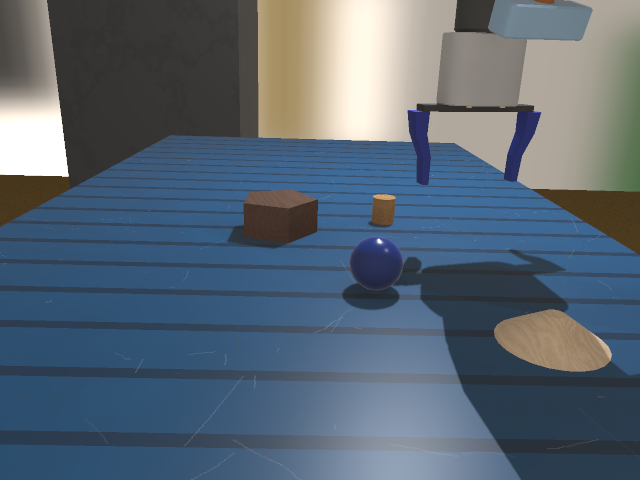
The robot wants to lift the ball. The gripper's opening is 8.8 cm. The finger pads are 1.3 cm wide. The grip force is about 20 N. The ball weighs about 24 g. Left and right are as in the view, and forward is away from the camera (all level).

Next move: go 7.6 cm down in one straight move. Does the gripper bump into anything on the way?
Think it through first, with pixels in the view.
Path of the gripper's tip: [467, 181] to [458, 255]
Height above the table: 6.4 cm to -1.2 cm
After 6.6 cm, a finger hits the table at [502, 244].
Answer: Yes
